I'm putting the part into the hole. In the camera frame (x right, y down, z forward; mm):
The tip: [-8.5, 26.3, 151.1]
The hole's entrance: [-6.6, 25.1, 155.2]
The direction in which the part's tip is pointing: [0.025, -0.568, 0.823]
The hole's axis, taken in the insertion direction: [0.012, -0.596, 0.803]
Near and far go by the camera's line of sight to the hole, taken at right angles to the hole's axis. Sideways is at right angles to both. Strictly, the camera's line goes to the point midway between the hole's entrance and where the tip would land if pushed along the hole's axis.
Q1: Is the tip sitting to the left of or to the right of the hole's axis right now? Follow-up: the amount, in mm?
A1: 2 mm left
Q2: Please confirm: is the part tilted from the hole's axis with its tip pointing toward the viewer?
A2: No
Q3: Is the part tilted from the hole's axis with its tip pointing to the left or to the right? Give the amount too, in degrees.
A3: 1° right
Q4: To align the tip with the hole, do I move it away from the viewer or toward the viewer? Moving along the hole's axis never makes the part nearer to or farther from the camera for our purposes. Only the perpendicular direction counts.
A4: Away
